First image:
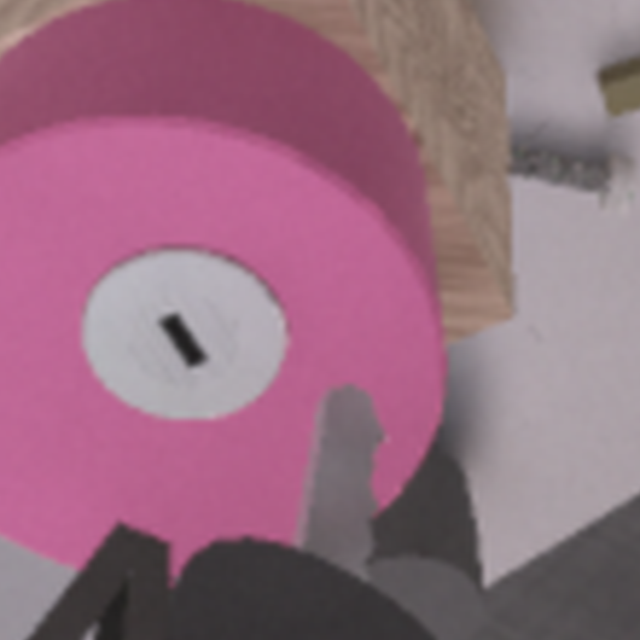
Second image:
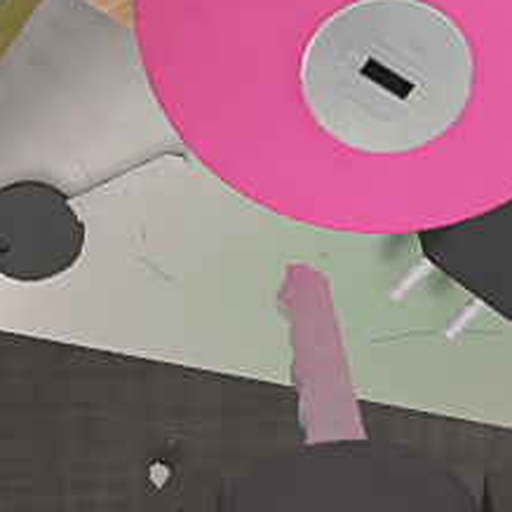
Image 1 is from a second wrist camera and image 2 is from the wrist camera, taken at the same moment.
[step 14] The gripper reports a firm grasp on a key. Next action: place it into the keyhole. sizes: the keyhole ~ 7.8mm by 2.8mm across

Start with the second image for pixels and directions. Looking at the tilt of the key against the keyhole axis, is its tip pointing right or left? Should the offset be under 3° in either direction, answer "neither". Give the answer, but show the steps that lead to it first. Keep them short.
Tip at (295, 270)
30 mm back along its center line: (330, 439)
If it were straight, that would be at (291, 424)
The difference has a component of 37.7 px right
At about 9.31 px/mm, that's 37.7 / 9.31 = 4.0 mm
Its rear end leans asin(4.0 / 30) = 8° that way, so its tip points left
So: Left
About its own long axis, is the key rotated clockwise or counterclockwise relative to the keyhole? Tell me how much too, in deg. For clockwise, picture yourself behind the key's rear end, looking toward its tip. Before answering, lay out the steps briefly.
Across its tip, its midline runs from (286, 271) to (303, 270)
Matched to the keyhole, that would run from (288, 267) to (302, 273)
So it's rolled about 33° counterclockwise
So: Counterclockwise, 33°
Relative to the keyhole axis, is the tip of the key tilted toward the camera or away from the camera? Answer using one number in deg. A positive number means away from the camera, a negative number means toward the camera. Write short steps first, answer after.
If it were straight, the key would be seen about 33° from end-on
It's seen about 39° from end-on
Its rear end leans 39 - 33 = 6° away from the camera, so its tip points toward the camera
So: -6
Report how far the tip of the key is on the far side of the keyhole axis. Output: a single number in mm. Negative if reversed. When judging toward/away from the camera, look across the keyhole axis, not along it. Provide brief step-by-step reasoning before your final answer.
The second image: tip at (295, 270), keyhole at (387, 78)
The first image: tip at (356, 398), keyhole at (183, 340)
Let g be the gap along the axis, d the offset away from the second image's camera, and s the offset to the right in the second image
s ≈ -13.6 mm
In the second image it looks 22.9 mm out along the axis: 0.4 g + 0.91 d + 0.1 s = 22.9
In the first image it looks 3.4 mm out along the axis: 0.58 g - 0.78 d - 0.25 s = 3.4
Solving: g = 22.5 mm, d = 16.8 mm
So: 16.8
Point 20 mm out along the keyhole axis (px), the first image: (168, 448)
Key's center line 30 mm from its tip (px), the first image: (334, 570)
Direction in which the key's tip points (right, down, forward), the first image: [0.10, -0.38, 0.92]
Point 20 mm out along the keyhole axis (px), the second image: (396, 143)
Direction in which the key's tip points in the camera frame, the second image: [-0.16, -0.55, 0.82]
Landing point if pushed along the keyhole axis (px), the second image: (297, 186)
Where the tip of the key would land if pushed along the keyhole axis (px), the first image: (353, 277)
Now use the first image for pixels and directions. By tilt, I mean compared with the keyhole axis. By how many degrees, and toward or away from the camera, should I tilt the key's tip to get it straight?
8 degrees, toward the camera.
